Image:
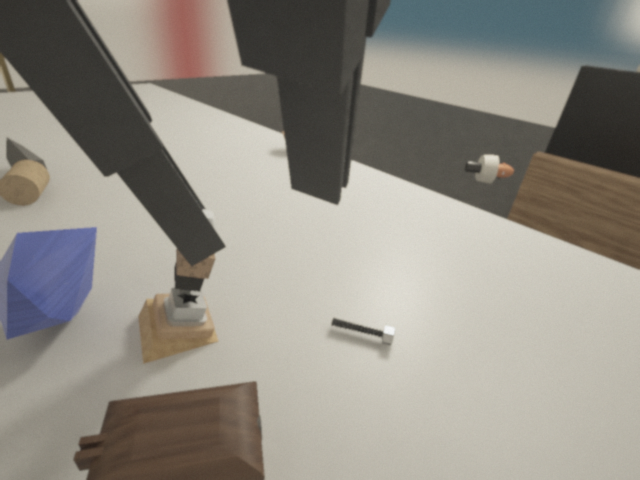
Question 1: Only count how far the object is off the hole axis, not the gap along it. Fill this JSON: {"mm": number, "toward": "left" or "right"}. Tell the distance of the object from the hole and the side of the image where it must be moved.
{"mm": 4, "toward": "right"}

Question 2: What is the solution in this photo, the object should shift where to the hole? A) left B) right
B

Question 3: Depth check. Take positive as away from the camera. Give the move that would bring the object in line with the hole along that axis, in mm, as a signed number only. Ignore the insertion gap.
-5
